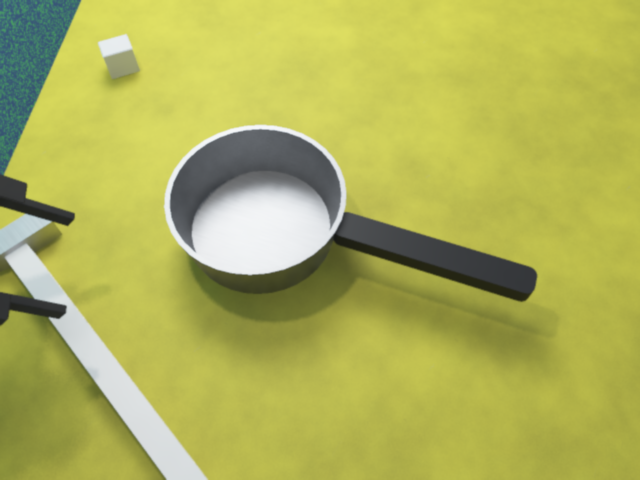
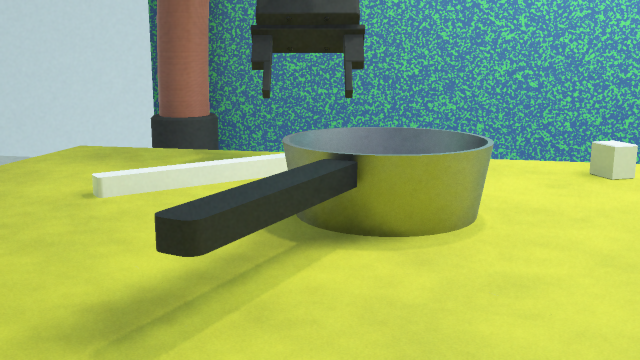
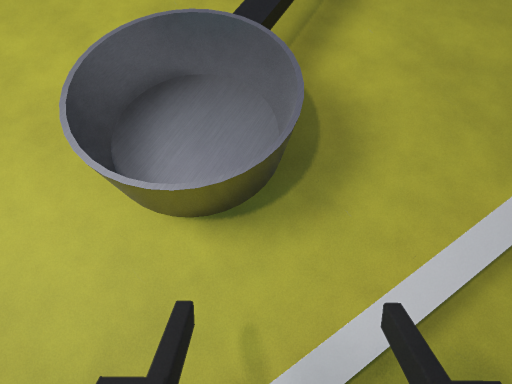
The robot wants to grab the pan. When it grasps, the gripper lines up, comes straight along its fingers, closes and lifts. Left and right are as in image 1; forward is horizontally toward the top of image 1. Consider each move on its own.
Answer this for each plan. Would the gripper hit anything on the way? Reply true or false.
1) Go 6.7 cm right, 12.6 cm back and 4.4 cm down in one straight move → false
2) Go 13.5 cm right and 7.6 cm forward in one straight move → false
